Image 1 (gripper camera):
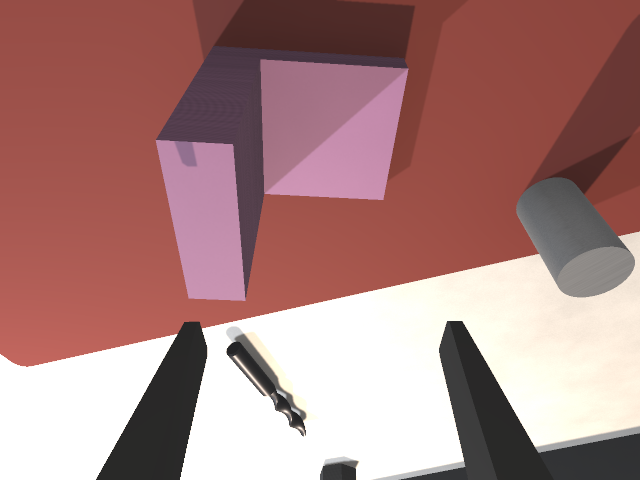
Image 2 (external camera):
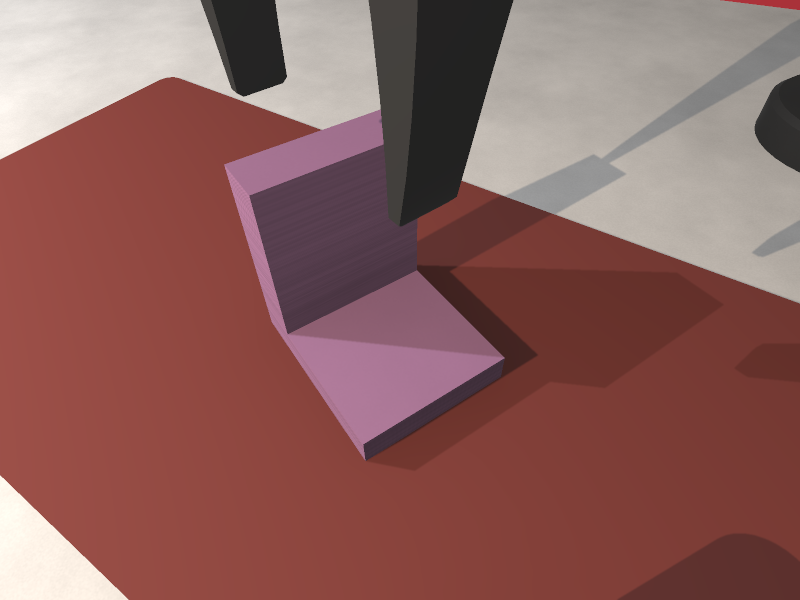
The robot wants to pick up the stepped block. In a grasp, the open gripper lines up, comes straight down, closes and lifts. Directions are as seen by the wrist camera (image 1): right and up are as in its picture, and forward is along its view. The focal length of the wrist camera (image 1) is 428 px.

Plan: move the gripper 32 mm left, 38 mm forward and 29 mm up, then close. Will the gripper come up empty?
No
